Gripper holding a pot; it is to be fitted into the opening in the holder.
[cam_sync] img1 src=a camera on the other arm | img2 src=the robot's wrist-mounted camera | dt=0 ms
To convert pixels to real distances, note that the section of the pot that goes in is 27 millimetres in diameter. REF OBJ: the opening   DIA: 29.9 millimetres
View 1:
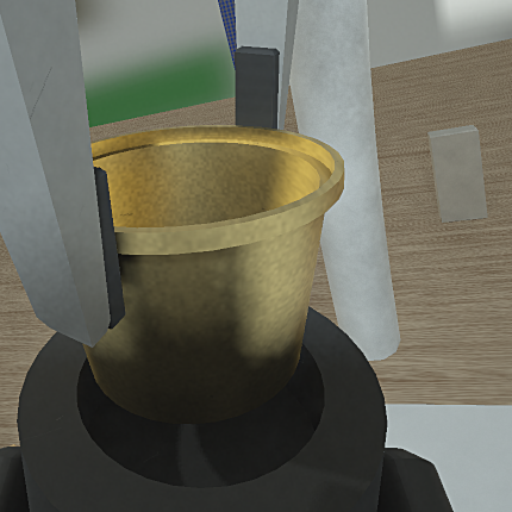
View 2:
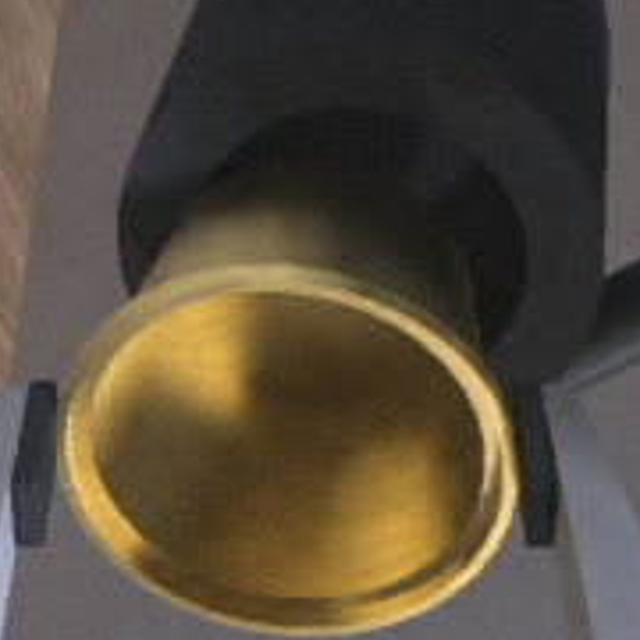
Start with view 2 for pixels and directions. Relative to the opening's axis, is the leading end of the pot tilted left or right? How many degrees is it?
2° left
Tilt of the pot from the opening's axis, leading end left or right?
left
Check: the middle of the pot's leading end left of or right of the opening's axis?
left
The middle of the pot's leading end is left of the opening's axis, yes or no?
yes
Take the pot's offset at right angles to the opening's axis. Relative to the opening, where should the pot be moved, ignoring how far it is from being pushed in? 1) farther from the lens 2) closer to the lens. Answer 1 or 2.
2
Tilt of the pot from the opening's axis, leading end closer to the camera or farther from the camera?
closer
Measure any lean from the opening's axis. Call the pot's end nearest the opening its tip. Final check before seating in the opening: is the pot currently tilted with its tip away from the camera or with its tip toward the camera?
It is tilted with its tip 3° toward the camera.
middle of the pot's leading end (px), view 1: (194,339)
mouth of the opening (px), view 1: (199,373)
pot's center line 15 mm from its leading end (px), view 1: (185,235)
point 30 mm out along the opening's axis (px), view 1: (195,139)
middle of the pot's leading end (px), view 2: (316,289)
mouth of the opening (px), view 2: (357,258)
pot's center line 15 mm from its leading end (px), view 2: (296,395)
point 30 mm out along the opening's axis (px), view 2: (313,465)
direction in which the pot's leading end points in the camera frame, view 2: [0.12, -0.61, 0.78]
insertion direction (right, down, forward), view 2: [0.14, -0.56, 0.82]
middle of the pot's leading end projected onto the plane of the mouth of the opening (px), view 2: (318,279)
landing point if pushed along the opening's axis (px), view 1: (194,350)
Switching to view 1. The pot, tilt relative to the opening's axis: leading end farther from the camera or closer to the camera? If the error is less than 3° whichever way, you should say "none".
none
